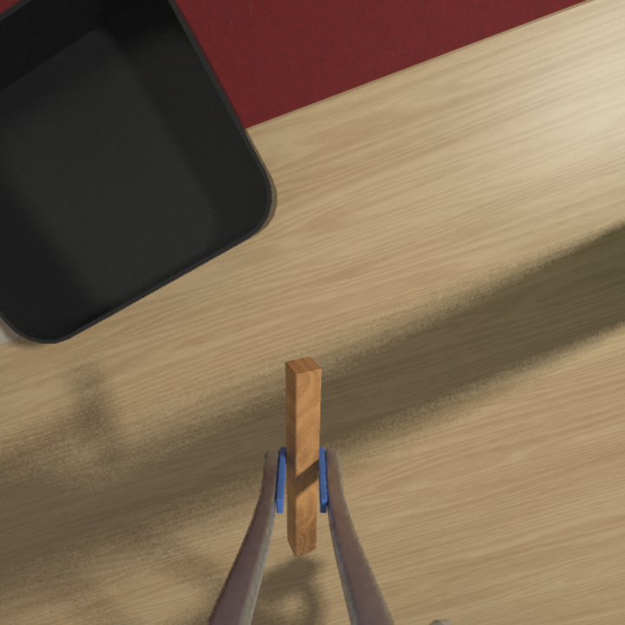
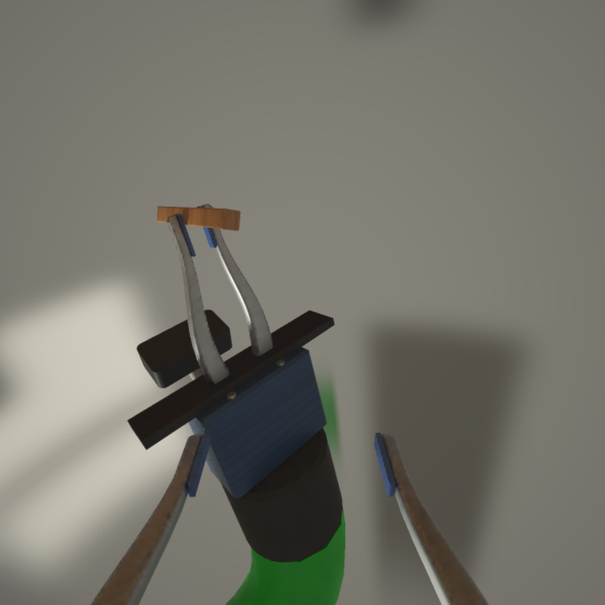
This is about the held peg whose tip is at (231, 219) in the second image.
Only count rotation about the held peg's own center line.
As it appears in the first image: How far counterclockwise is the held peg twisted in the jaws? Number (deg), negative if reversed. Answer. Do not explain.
25
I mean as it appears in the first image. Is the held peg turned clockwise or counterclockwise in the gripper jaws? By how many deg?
Counterclockwise, 25 degrees
